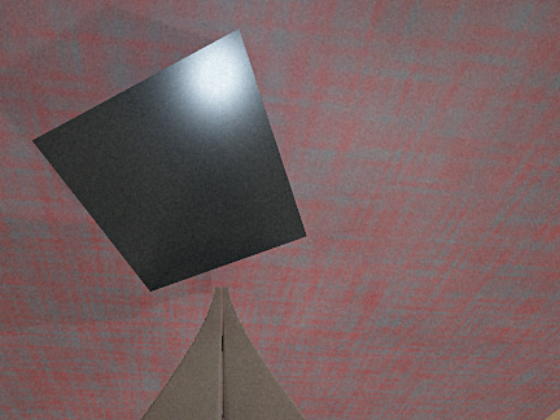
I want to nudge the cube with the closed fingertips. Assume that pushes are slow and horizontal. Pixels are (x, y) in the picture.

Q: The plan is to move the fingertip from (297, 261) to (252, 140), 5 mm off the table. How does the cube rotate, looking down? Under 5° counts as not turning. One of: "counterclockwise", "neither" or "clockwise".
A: counterclockwise
